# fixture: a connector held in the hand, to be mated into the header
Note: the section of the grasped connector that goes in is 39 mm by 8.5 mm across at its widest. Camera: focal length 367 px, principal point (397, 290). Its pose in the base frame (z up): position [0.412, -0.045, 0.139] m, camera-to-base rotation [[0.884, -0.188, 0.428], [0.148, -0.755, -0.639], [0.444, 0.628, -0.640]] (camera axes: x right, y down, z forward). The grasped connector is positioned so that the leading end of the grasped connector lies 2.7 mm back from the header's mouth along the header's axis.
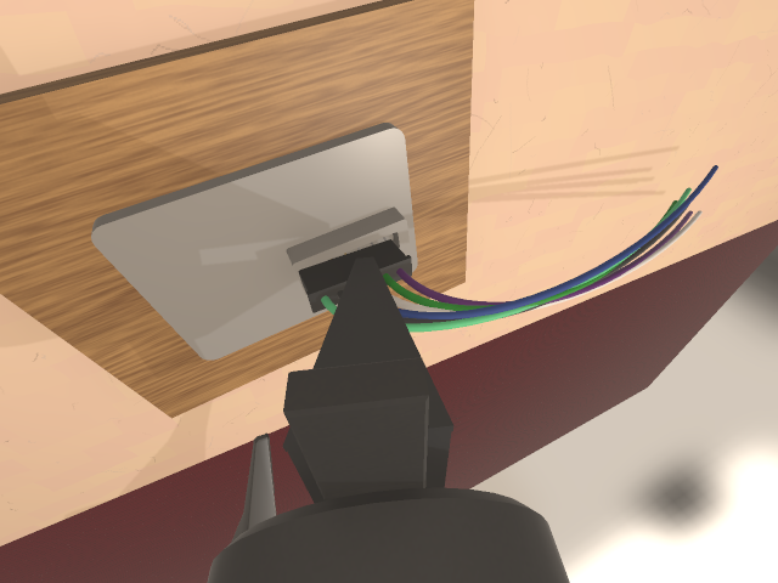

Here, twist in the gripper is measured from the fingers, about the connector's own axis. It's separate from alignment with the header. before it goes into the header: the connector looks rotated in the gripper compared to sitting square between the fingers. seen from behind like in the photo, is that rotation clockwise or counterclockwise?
counterclockwise

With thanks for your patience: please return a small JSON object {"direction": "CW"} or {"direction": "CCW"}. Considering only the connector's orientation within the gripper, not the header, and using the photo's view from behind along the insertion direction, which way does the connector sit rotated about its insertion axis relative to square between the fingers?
{"direction": "CCW"}

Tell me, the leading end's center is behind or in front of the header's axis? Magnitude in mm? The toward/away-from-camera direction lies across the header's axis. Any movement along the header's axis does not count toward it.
2.6 mm in front

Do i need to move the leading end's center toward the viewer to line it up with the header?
No

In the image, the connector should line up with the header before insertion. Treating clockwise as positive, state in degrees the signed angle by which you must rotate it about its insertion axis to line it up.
-5°

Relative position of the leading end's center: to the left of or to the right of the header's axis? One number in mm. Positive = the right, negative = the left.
-3.7

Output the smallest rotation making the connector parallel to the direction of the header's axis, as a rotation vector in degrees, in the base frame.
[3, 0, 0]

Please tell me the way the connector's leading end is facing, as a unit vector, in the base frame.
[0.00, -0.06, -1.00]

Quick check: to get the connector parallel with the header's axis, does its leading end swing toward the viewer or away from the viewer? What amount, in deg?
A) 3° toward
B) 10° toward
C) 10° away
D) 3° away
A

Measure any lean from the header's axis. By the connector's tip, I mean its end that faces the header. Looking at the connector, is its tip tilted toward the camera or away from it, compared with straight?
away

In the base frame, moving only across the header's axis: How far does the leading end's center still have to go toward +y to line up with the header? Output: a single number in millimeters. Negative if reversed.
-0.5

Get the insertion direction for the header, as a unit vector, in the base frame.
[0.00, 0.00, -1.00]

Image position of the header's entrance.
(356, 257)

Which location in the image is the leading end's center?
(348, 262)

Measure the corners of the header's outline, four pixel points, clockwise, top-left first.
(307, 268), (397, 231), (400, 247), (313, 283)

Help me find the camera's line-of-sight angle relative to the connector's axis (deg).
39

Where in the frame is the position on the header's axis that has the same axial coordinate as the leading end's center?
(358, 261)

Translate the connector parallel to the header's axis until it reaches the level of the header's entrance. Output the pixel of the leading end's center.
(345, 258)

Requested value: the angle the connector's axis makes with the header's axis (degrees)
3
